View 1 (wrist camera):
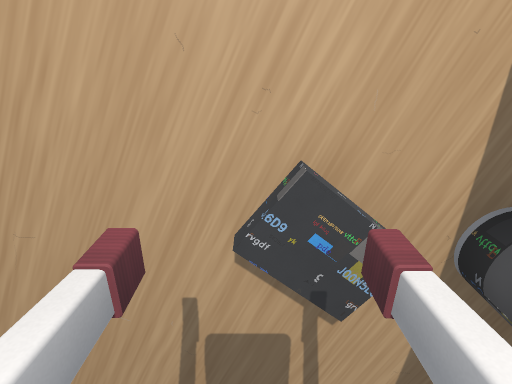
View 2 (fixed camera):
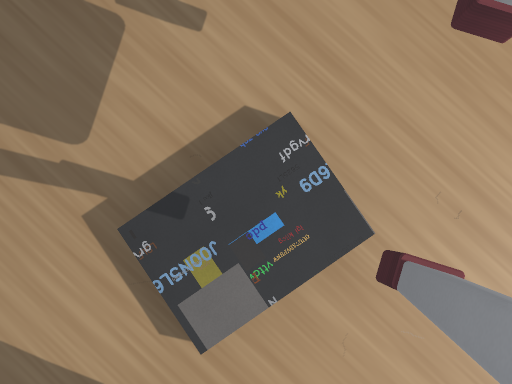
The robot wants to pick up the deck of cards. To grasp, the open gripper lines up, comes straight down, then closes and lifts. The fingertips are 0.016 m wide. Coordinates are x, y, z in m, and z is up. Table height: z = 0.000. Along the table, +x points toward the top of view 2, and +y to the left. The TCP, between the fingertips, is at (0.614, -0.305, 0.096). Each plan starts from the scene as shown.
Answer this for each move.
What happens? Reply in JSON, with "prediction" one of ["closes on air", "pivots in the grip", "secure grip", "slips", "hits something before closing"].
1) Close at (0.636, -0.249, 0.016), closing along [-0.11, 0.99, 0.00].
{"prediction": "slips"}
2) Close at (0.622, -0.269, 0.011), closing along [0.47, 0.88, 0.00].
{"prediction": "slips"}
